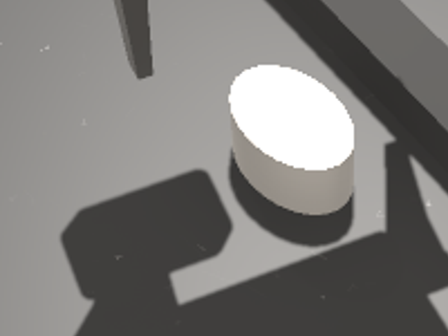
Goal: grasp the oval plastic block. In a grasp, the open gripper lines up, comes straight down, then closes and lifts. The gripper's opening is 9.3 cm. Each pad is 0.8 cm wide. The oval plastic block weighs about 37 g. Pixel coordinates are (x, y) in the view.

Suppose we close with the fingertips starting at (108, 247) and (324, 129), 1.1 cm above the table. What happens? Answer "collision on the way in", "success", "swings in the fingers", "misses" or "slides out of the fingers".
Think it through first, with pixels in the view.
Way in: a finger hits the oval plastic block at (328, 92).
Answer: collision on the way in
